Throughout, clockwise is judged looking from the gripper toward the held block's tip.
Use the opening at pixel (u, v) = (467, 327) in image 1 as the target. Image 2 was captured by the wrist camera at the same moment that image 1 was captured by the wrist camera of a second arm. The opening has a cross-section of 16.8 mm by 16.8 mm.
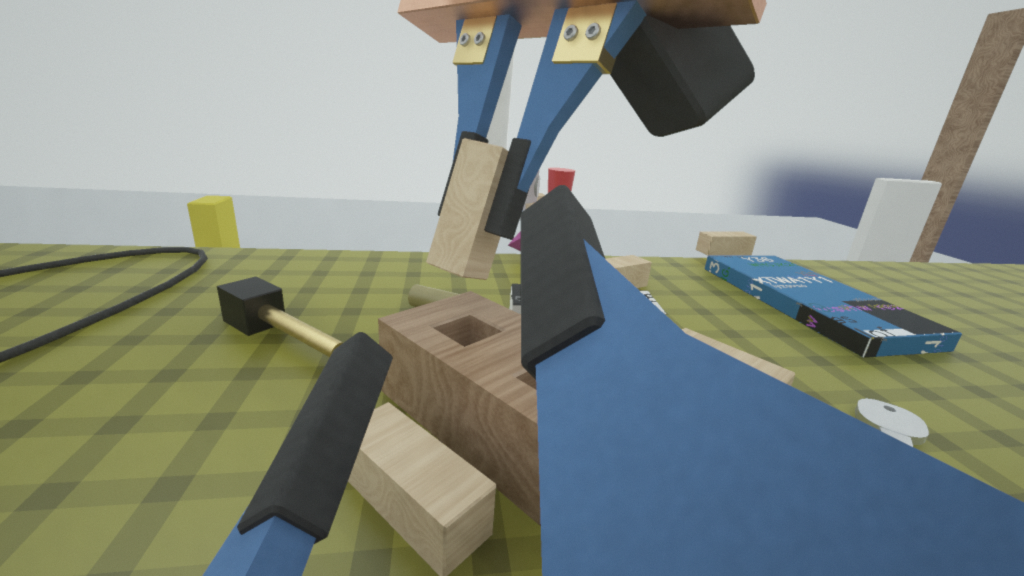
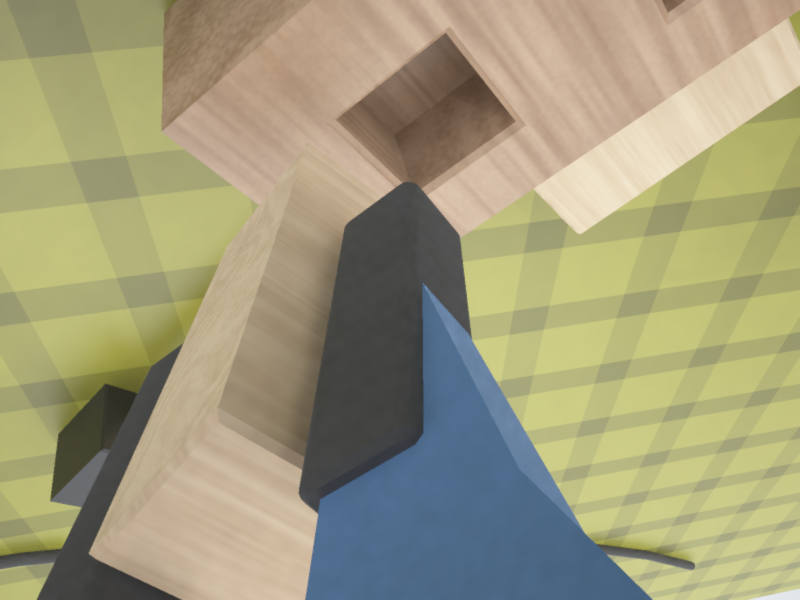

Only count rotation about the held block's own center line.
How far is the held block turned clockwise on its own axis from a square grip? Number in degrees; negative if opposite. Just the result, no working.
-13
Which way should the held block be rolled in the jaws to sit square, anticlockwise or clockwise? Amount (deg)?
Clockwise, 13°
